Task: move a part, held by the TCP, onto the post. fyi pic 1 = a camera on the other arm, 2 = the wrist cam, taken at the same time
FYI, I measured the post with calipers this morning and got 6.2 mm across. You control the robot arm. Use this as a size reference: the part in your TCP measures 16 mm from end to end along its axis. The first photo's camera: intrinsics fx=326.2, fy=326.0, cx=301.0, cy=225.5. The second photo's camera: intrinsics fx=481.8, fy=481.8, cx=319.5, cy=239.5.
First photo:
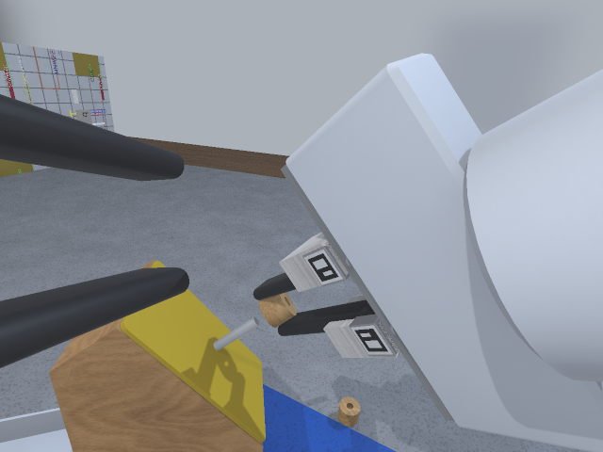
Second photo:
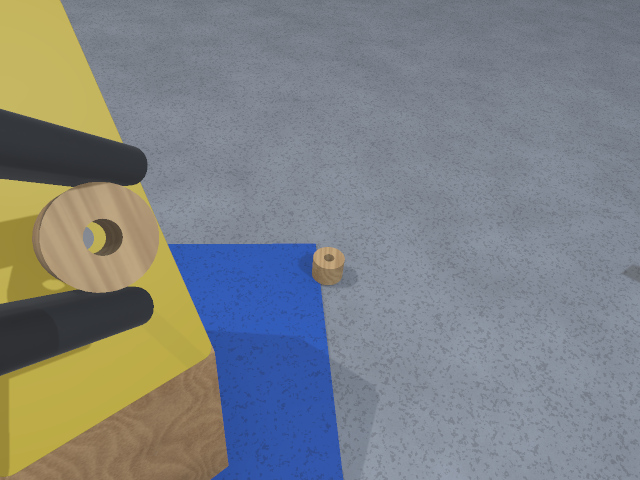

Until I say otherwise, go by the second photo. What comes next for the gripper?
It's lined up and straight, so guide it straight on.
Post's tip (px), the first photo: (256, 321)
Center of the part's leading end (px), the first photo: (268, 313)
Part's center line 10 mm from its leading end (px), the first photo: (280, 305)
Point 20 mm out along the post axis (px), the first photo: (281, 305)
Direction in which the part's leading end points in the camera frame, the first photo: [-0.83, 0.55, 0.09]
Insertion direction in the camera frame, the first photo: [-0.83, 0.55, 0.09]
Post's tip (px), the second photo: (79, 238)
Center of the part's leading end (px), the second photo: (88, 237)
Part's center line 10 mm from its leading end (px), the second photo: (97, 237)
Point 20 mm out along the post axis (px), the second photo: (96, 237)
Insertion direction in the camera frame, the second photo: [-0.57, 0.00, 0.82]
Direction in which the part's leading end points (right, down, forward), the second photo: [-0.57, 0.00, 0.82]
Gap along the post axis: 9 mm
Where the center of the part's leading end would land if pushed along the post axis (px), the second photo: (81, 238)
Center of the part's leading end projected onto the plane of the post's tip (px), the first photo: (256, 320)
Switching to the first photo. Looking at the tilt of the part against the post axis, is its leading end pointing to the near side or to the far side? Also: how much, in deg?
0°
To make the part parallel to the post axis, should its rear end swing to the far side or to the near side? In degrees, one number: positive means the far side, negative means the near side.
0
